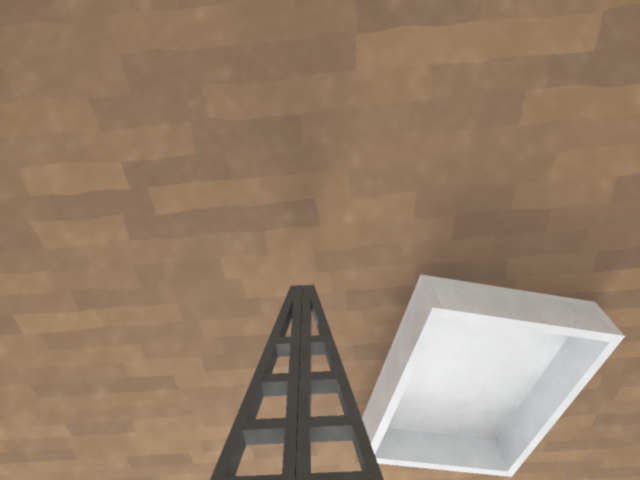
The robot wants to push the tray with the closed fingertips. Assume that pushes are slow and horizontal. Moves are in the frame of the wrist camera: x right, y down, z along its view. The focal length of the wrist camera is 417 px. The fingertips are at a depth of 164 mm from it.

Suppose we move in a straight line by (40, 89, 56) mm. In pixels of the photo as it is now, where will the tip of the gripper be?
(383, 445)

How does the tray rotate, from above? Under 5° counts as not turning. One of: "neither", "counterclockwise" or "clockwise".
counterclockwise
